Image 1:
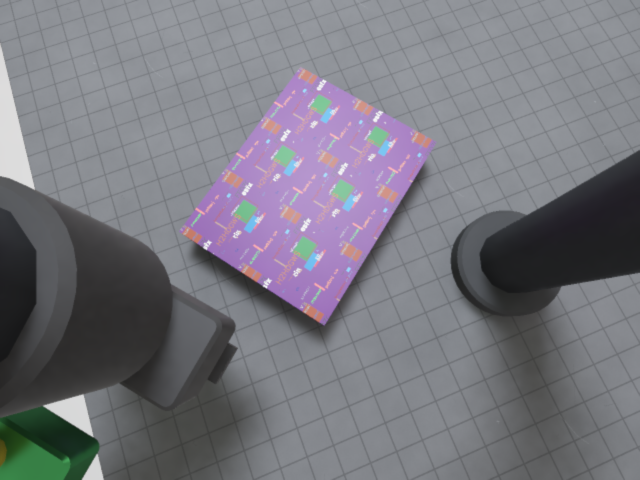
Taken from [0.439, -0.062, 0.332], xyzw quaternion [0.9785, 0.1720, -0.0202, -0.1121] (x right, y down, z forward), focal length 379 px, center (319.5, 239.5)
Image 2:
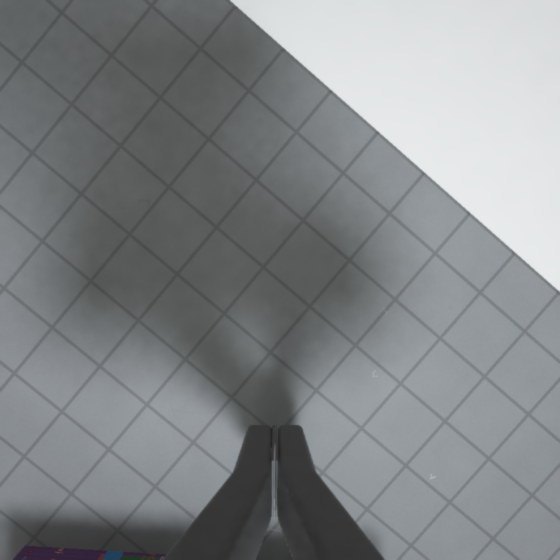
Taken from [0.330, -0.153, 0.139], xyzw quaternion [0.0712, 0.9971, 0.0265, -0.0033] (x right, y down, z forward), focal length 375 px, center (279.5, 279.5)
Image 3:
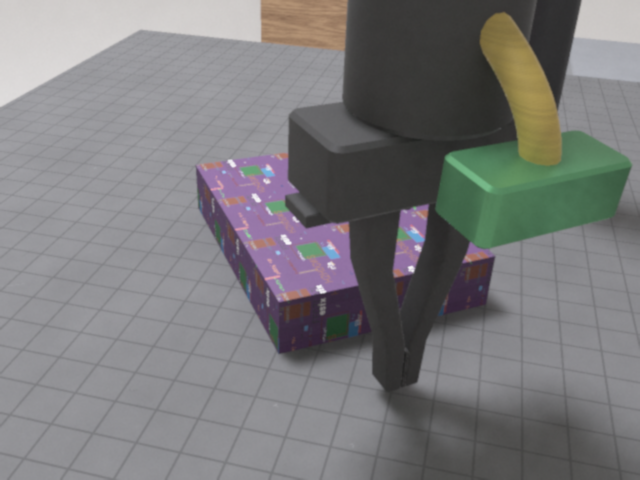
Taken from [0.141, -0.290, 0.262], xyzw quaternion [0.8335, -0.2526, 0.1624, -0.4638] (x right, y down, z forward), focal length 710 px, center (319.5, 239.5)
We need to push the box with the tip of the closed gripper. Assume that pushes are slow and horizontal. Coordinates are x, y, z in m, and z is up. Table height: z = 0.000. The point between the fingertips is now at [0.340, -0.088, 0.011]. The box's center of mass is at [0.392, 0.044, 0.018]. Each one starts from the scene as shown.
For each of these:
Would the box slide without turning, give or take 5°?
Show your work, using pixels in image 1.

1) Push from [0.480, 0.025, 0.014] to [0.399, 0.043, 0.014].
Center of mass: [311, 193]
Path: [400, 247] to [318, 198]
Looking along the push, its line passes 0.001 m right of the center of mass.
That leaves almost no lever to turn it.
Answer: Yes

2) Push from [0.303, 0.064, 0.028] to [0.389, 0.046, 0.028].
Center of mass: [311, 193]
Path: [225, 135] to [308, 185]
Looking along the push, its line passes 0.001 m left of the center of mass.
That leaves almost no lever to turn it.
Answer: Yes

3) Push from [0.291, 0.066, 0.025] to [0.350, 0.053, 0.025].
Center of mass: [311, 193]
Path: [213, 131] to [269, 165]
The line of the push goes through the center of mass.
That leaves almost no lever to turn it.
Answer: Yes

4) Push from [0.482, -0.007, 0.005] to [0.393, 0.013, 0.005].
Center of mass: [311, 193]
Path: [389, 283] to [301, 229]
Looking along the push, its line passes 0.030 m left of the center of mass.
Pushing on the left turns it clockwise.
Answer: No

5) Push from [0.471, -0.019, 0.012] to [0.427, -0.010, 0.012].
Center of mass: [311, 193]
Path: [374, 292] to [328, 263]
Looking along the push, its line passes 0.044 m left of the center of mass.
Pushing on the left turns it clockwise.
Answer: No
